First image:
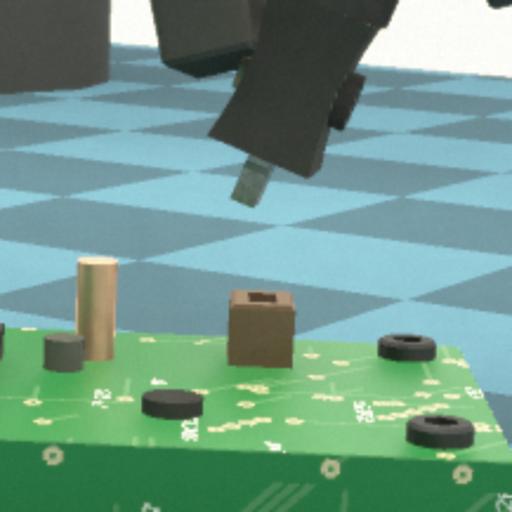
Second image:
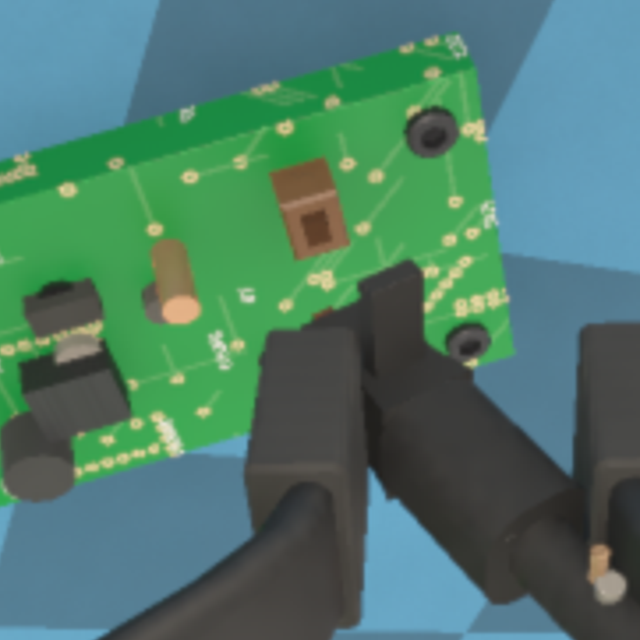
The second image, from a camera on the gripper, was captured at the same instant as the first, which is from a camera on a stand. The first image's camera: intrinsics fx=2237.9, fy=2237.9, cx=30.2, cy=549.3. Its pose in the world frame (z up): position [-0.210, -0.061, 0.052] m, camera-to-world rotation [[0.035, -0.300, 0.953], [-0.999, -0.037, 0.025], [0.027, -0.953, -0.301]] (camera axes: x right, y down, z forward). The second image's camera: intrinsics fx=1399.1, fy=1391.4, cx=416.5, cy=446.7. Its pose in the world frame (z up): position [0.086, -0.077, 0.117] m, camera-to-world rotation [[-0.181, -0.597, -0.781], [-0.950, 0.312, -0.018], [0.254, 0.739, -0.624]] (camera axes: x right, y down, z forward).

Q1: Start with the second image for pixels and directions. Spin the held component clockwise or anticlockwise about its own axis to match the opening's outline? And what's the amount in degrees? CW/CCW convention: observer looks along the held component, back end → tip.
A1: 9 degrees anticlockwise
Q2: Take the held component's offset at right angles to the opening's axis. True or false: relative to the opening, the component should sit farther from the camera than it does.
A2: False
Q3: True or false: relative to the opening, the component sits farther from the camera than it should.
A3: True
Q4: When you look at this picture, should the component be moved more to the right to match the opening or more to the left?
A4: right
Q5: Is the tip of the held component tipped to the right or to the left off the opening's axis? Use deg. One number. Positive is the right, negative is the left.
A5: -20
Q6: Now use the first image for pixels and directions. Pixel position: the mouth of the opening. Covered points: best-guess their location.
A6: (262,297)
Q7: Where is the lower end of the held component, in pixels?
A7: (244,201)
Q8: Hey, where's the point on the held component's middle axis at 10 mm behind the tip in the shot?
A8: (289,95)
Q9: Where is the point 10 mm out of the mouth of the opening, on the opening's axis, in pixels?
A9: (268,187)
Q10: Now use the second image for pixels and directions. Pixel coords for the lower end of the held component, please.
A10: (322,325)
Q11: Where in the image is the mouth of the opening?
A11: (316,228)
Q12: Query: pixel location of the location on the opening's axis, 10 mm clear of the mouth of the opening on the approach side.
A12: (338,296)
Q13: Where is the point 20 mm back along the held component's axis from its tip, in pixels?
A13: (441,448)
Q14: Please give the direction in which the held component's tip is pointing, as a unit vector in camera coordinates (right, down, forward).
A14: [-0.57, -0.60, 0.57]
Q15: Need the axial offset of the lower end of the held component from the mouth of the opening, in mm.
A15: 9
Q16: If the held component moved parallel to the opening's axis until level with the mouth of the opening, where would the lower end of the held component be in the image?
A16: (303,263)
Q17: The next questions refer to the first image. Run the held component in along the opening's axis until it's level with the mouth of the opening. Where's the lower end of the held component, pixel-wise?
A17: (238,304)
